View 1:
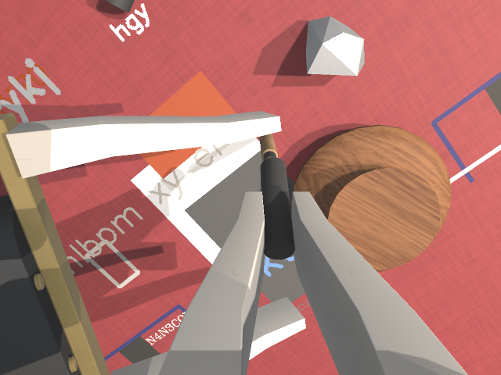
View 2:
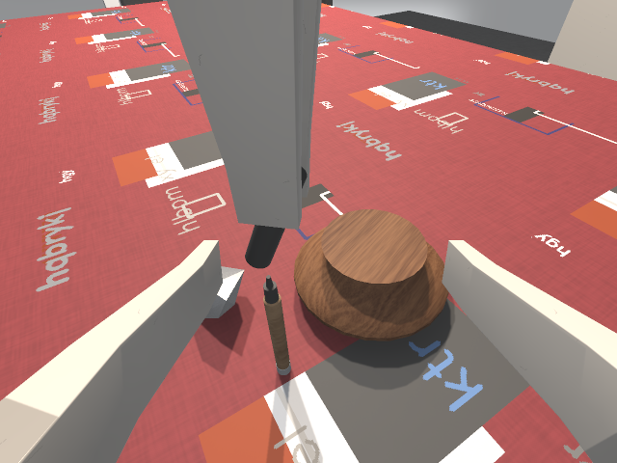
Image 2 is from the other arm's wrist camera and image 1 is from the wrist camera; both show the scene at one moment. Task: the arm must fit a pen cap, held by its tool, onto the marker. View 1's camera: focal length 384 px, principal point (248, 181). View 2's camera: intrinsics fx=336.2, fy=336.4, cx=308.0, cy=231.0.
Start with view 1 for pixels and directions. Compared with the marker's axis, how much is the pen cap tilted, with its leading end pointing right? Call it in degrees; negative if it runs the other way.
+4

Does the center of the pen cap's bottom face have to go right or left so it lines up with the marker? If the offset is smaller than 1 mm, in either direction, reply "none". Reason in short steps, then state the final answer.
Leading end at (273, 167), marker at (271, 166)
Gap along the axis ≈ 10.6 mm
Pushed straight on, it lands at (271, 159)
Its miss has a component of 1.3 px right
Scale that way ≈ 2.35 px/mm
Offset = 1.3 / 2.35 = 0.6 mm
Answer: none

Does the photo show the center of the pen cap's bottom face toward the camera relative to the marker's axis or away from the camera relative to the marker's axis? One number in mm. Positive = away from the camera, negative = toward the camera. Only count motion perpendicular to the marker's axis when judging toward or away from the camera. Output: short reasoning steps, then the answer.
View 1: leading end at (273, 167), marker at (271, 166)
View 2: leading end at (258, 258), marker at (268, 276)
Let g be the gap along the axis, d the offset away from view 1's camera, and s the offset to the right in view 1
s ≈ 0.5 mm
In view 1 it looks 0.5 mm out along the axis: 0.29 g + 0.96 d - 0.01 s = 0.5
In view 2 it looks 7.6 mm out along the axis: 0.65 g - 0.13 d + 0.75 s = 7.6
Solving: g = 10.6 mm, d = -2.7 mm
Answer: -2.7

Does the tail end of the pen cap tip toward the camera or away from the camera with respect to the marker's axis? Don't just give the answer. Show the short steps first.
Leading end at (273, 167)
30 mm back along its center line: (276, 220)
If it were straight, that would be at (278, 193)
The difference has a component of 28.9 px away from the camera
At about 2.77 px/mm, that's 28.9 / 2.77 = 10.4 mm
Its tail end leans asin(10.4 / 30) = 20° that way, so its leading end points toward the camera
Answer: away
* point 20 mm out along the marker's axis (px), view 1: (274, 181)
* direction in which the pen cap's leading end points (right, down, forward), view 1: [0.01, -0.64, 0.77]
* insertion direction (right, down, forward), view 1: [0.00, -0.33, 0.95]
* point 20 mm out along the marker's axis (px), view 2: (262, 241)
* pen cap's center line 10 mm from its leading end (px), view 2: (264, 241)
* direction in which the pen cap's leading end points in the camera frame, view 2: [-0.33, 0.65, 0.68]
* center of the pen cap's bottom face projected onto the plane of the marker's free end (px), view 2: (261, 276)

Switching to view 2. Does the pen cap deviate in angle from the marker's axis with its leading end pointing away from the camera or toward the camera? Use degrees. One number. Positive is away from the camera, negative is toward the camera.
+8

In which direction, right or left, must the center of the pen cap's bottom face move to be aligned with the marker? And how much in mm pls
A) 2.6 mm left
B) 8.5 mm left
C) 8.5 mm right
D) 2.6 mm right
D

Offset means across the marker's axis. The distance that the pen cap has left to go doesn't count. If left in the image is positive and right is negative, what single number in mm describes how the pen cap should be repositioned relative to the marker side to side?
-2.6 mm
